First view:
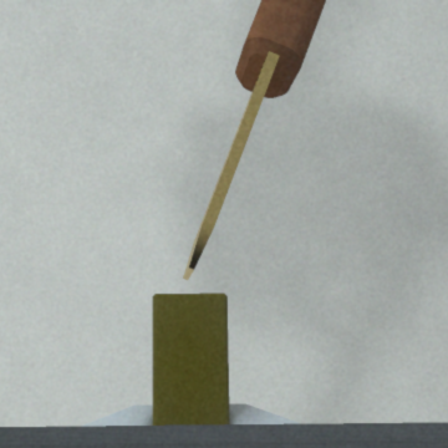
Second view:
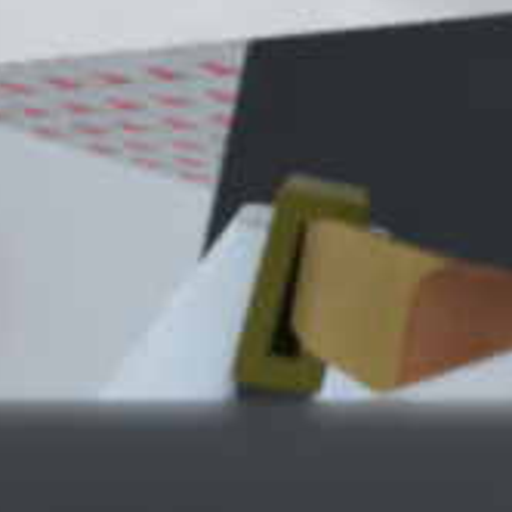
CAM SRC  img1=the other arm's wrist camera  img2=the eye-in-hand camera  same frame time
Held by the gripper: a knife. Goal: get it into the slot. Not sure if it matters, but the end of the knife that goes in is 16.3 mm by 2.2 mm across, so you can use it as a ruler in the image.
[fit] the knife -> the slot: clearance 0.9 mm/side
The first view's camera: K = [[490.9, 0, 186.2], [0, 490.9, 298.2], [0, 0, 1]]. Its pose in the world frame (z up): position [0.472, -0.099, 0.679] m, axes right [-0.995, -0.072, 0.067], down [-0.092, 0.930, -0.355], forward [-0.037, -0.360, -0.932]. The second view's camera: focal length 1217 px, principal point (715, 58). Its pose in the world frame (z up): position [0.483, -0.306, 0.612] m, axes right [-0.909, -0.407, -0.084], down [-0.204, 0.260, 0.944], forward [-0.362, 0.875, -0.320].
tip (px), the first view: (188, 274)
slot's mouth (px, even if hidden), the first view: (189, 301)
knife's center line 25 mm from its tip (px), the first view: (232, 159)
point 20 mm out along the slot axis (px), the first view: (188, 196)
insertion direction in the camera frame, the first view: [0.01, 0.99, -0.10]
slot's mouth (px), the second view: (300, 291)
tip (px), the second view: (303, 274)
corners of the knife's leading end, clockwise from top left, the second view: (307, 224), (315, 224), (299, 324), (291, 324)
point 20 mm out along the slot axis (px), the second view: (292, 317)
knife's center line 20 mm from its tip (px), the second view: (361, 302)
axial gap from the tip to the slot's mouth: 5.5 mm
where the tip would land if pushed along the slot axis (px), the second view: (305, 268)
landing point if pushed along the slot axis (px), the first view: (188, 302)
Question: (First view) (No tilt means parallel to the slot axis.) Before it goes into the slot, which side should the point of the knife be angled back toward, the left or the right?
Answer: It should be angled back toward the right.
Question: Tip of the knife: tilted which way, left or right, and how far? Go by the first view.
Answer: 21° to the left
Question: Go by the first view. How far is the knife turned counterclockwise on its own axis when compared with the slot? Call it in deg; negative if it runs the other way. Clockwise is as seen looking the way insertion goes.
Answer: 5
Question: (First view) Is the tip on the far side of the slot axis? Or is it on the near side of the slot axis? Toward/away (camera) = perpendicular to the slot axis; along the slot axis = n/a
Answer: far side
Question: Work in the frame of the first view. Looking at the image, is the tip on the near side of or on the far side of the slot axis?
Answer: far side
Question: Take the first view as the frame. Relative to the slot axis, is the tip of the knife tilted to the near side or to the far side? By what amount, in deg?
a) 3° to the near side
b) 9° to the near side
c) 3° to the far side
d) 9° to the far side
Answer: a
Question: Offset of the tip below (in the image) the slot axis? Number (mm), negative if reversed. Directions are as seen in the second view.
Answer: -3.0
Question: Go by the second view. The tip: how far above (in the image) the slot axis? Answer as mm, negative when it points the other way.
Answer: 3.0
